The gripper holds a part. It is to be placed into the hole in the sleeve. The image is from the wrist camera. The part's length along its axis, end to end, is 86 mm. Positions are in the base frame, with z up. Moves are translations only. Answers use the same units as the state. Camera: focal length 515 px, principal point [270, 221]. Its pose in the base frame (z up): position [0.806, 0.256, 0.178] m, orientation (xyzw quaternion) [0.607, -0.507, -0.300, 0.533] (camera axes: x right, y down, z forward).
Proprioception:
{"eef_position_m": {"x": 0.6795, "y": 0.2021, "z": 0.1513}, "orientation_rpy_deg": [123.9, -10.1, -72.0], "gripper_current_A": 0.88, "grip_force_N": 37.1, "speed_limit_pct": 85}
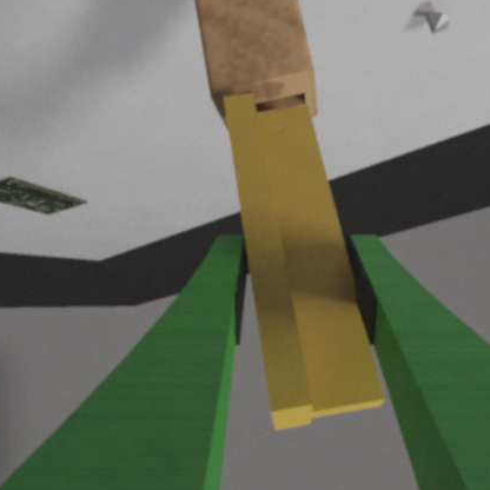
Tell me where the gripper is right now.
{"x": 0.6795, "y": 0.2021, "z": 0.1513}
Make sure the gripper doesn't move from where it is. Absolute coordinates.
{"x": 0.6795, "y": 0.2021, "z": 0.1513}
